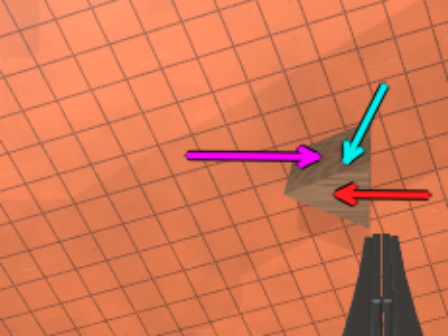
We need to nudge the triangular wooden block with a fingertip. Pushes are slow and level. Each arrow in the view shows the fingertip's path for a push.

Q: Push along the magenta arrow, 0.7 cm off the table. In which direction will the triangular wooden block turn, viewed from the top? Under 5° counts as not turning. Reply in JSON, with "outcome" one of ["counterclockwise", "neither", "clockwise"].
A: {"outcome": "neither"}
